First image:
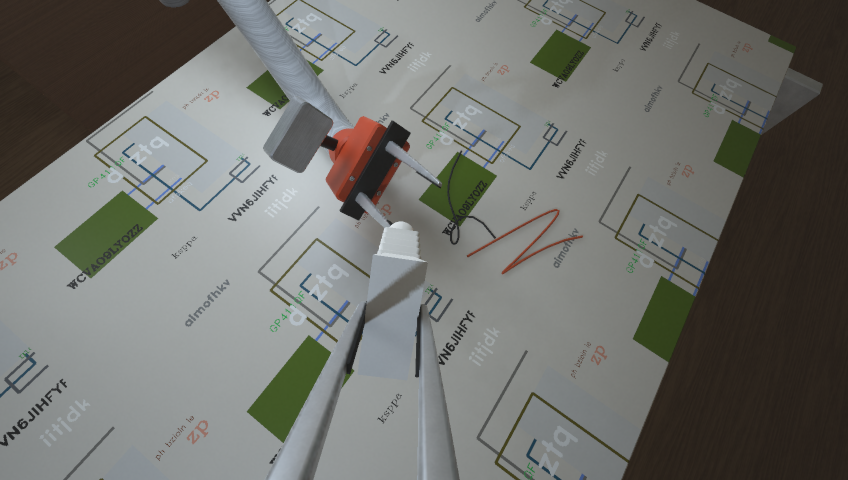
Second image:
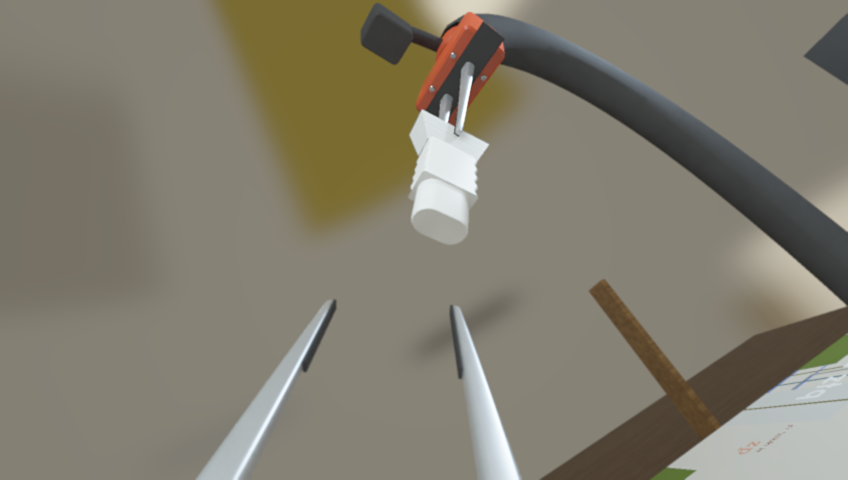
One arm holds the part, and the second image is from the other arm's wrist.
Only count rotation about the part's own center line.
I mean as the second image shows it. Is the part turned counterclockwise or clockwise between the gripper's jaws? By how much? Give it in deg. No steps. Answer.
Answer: counterclockwise, 6.1 degrees
